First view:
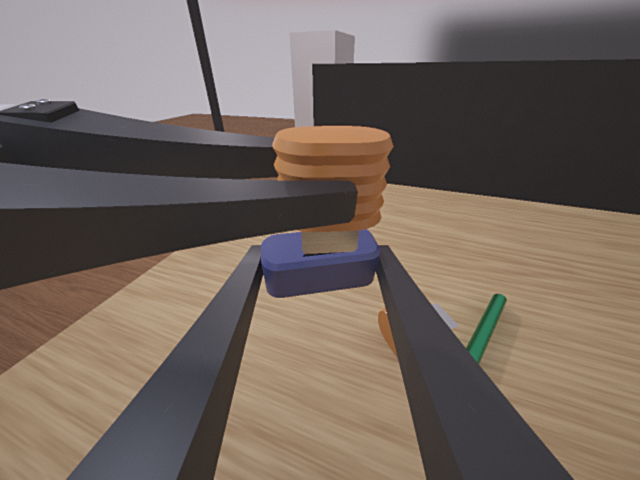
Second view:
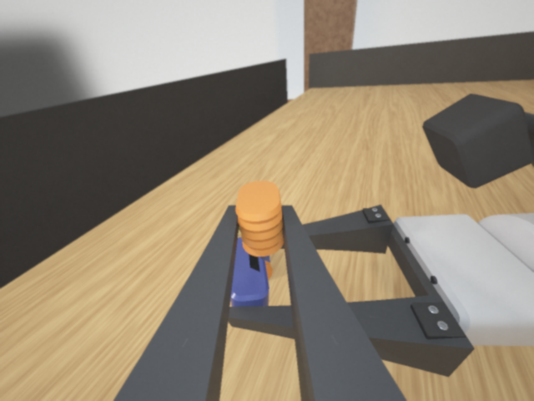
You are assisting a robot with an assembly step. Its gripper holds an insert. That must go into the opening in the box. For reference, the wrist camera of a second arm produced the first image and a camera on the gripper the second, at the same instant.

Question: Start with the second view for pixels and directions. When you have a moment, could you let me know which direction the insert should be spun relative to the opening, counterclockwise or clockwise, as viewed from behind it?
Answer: Counterclockwise
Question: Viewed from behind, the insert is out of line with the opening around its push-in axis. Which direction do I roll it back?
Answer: Counterclockwise
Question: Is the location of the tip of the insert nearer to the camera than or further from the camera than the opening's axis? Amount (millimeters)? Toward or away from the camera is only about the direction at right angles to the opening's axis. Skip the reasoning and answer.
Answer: further, 0.1 mm
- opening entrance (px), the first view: [325, 249]
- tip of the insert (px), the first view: [328, 248]
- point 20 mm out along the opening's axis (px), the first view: [327, 215]
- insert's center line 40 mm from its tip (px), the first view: [332, 156]
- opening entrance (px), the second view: [253, 259]
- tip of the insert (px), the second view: [265, 251]
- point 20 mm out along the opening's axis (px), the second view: [253, 239]
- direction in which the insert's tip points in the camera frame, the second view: [0.09, 0.83, 0.54]
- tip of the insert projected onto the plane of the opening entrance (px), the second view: [265, 259]
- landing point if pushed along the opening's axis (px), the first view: [328, 261]
